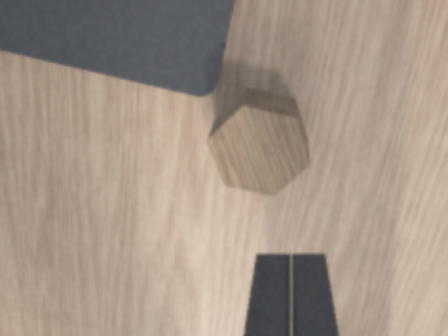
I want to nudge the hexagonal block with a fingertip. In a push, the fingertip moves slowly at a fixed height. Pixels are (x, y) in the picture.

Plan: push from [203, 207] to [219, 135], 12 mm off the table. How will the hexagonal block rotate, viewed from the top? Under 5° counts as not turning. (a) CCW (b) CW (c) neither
b
